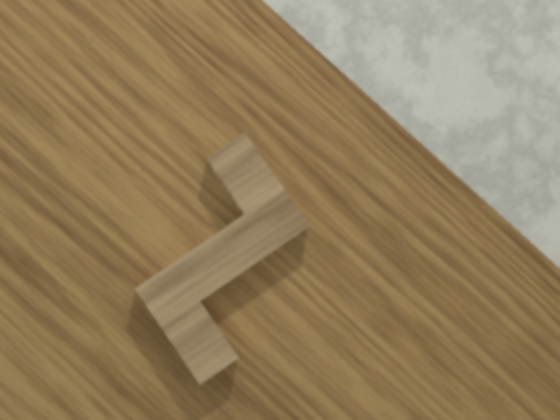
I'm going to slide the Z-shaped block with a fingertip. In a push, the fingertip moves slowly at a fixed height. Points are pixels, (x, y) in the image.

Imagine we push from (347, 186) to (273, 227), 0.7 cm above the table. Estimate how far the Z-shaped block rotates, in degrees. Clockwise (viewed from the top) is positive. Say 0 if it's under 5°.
0
